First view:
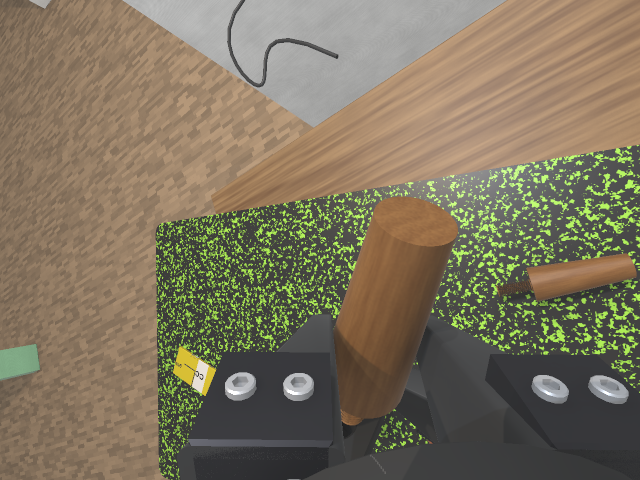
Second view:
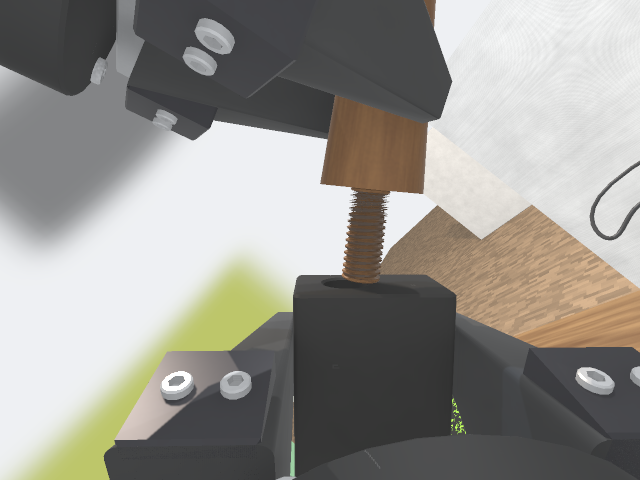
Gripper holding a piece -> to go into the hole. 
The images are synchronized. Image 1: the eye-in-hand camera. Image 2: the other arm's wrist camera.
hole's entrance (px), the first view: (338, 419)
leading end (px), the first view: (350, 411)
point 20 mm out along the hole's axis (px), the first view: (342, 392)
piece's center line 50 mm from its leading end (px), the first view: (382, 317)
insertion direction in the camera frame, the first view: [-0.01, 0.74, 0.67]
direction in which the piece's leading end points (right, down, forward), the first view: [-0.10, 0.77, 0.63]
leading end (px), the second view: (360, 278)
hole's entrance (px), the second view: (345, 282)
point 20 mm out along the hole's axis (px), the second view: (345, 205)
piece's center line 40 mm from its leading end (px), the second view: (379, 115)
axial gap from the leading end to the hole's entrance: 1.7 mm
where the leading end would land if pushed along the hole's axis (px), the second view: (360, 284)
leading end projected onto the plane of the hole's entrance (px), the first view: (350, 413)
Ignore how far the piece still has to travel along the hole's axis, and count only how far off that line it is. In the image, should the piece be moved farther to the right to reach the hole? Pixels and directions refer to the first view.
No
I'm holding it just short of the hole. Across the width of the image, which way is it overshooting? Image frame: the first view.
To the right.
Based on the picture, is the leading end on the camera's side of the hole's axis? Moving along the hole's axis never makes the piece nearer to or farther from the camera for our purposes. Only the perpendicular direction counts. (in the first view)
no
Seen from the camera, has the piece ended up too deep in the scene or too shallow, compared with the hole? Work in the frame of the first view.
Too deep
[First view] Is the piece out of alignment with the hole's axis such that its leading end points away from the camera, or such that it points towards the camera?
towards
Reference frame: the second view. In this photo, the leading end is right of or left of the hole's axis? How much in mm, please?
right, 3.9 mm
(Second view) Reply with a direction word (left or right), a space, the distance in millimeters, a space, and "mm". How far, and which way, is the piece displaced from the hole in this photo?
right 3.9 mm
